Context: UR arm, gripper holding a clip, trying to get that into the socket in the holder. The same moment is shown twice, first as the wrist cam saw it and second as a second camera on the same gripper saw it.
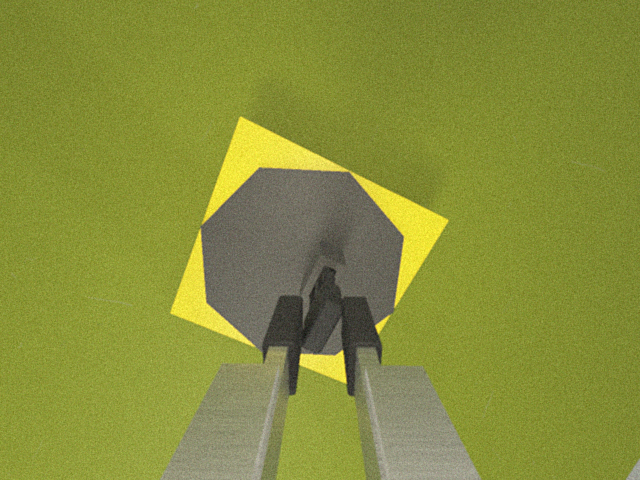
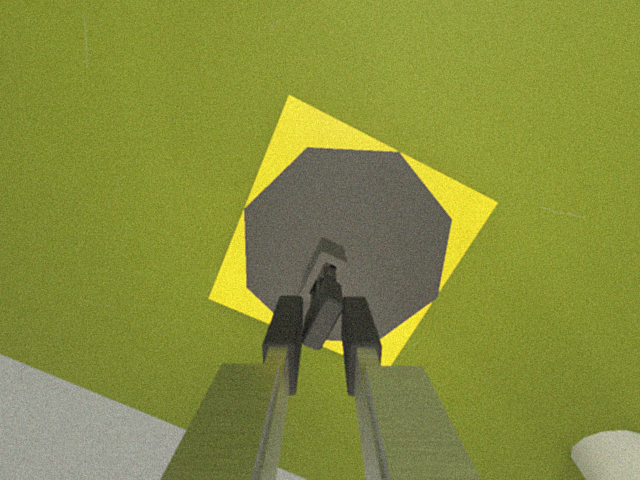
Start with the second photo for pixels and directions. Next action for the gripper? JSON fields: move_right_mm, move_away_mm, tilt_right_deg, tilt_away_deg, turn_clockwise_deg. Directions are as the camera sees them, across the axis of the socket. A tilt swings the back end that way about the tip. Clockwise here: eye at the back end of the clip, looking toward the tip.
{"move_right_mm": -0.2, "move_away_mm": -0.5, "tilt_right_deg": 0, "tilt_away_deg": 0, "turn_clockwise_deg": 0}
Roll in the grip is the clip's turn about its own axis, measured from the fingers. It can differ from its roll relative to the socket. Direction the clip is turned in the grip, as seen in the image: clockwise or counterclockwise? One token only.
clockwise
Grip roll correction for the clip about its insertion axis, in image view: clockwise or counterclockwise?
counterclockwise
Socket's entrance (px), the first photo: x=322, y=284
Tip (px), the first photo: x=321, y=283
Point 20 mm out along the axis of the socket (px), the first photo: x=322, y=300
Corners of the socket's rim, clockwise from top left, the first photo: x=324, y=265, x=337, y=270, x=320, y=302, x=307, y=297
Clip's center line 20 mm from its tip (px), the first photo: x=322, y=299
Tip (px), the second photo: x=323, y=281
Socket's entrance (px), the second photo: x=322, y=280
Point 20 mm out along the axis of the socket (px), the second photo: x=322, y=296
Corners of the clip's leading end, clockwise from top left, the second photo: x=325, y=265, x=335, y=270, x=321, y=297, x=311, y=292
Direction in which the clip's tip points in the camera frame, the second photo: [0.02, -0.25, 0.97]
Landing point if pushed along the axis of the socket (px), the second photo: x=323, y=281
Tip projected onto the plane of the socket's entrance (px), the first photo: x=321, y=283
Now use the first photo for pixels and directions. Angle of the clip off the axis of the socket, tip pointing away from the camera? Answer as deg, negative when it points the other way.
0
